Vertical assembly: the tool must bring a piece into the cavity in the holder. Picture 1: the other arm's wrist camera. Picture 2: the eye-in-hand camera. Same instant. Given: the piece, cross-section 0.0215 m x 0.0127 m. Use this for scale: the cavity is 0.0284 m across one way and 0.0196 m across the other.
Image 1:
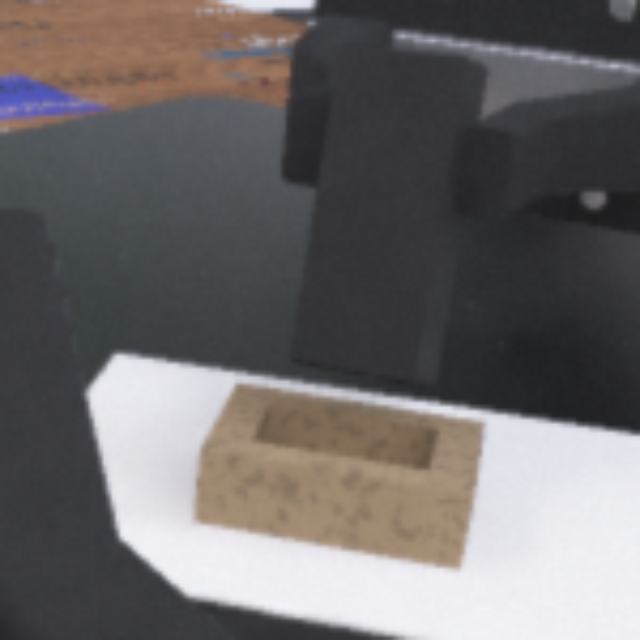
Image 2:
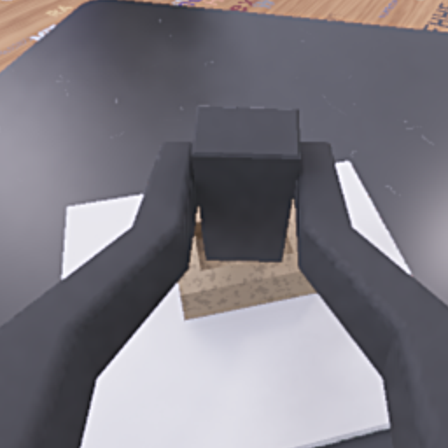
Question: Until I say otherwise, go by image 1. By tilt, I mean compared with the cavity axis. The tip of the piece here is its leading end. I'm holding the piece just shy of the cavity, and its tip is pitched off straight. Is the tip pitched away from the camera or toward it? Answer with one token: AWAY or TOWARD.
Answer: TOWARD
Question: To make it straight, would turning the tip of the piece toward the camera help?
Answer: No
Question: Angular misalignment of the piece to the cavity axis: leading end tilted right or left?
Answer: Left
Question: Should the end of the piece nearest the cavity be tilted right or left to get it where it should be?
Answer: right
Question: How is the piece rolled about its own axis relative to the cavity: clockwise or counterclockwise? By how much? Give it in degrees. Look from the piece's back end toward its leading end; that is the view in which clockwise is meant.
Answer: Clockwise, 13.5 degrees
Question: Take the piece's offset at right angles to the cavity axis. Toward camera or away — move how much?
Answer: 8.5 mm toward the camera.
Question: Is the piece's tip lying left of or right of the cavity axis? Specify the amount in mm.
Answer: Right, 1.3 mm
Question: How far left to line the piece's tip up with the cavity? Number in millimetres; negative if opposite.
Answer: 1.3
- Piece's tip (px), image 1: [361, 374]
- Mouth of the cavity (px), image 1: [346, 434]
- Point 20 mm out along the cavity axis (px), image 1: [360, 320]
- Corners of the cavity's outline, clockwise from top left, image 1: [270, 401], [440, 428], [429, 470], [250, 440]
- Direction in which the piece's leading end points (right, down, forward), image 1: [-0.15, 0.99, 0.04]
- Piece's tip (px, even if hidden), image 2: [244, 241]
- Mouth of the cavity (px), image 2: [241, 237]
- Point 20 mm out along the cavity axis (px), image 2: [239, 191]
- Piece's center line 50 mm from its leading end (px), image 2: [246, 142]
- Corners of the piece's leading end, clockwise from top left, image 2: [210, 223], [279, 224], [279, 261], [208, 259]
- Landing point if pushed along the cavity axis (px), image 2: [245, 259]
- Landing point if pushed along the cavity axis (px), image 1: [356, 417]
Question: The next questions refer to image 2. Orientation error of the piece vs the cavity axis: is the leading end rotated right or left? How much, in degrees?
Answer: Left, 1.4 degrees
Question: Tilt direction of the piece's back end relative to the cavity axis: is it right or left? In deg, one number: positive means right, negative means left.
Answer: 1.4
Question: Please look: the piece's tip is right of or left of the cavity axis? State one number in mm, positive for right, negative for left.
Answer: 0.9
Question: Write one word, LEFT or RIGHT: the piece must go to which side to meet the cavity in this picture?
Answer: LEFT
